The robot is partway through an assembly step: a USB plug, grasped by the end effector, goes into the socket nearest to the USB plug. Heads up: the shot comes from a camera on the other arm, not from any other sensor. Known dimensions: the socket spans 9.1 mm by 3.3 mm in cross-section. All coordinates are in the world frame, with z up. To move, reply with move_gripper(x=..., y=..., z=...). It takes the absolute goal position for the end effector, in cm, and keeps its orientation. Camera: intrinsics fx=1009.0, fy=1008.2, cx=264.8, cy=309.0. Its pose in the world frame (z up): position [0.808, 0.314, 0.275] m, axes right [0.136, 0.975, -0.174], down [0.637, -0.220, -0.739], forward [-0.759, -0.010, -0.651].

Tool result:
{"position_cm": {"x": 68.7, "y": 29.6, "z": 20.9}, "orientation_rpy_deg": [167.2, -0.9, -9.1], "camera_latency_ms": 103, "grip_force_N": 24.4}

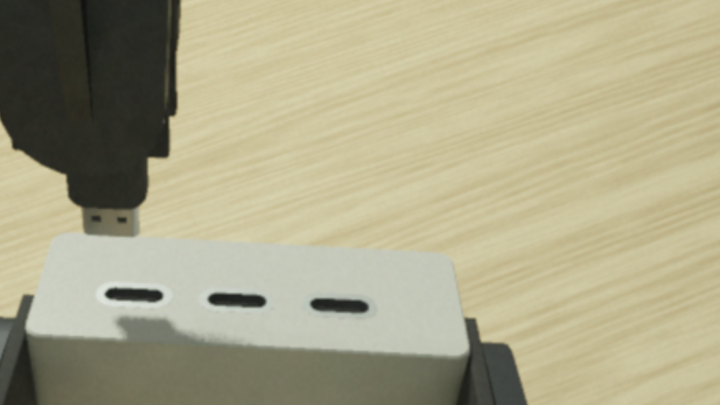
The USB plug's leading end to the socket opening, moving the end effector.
move_gripper(x=68.9, y=29.6, z=19.8)
